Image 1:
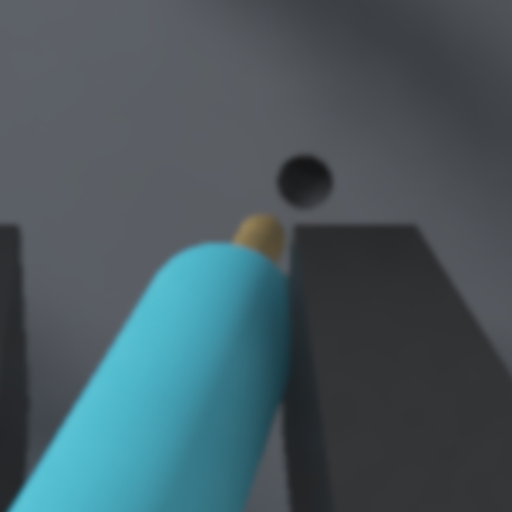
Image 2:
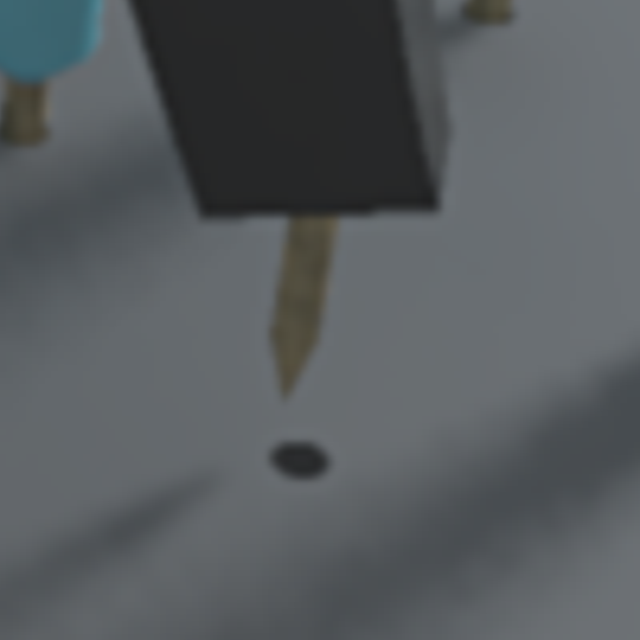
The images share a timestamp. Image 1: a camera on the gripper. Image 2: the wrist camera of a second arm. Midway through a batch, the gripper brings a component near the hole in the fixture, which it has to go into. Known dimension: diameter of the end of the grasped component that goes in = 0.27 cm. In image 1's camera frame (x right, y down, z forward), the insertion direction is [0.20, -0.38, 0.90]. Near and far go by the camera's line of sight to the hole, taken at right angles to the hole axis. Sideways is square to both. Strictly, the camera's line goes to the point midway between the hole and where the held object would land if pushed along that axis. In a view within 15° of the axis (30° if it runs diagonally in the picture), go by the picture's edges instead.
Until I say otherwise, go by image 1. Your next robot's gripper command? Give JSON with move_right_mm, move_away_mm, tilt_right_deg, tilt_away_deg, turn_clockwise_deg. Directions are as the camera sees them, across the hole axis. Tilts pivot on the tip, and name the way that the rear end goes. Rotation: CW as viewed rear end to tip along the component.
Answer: {"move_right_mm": 0.9, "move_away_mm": -1.8, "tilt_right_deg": 0, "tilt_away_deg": 0, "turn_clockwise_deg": 0}
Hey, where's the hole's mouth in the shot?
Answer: [304, 182]
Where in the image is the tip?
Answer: [272, 217]
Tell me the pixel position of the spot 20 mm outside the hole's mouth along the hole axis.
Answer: [256, 293]
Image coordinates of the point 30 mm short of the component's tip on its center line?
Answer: [174, 424]
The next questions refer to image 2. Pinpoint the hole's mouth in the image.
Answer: [300, 460]
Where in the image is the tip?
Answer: [284, 396]
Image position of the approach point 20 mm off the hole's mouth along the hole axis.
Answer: [351, 153]
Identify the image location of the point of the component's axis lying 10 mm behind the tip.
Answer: [309, 245]
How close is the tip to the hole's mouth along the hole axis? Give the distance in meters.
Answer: 0.003 m
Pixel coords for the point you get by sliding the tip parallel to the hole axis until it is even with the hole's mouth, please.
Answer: [278, 438]
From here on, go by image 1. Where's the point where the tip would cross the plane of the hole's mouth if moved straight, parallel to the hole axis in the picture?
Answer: [278, 203]
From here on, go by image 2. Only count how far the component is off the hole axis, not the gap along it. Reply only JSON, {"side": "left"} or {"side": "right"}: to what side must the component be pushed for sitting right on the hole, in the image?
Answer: {"side": "right"}
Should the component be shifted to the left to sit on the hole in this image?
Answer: No
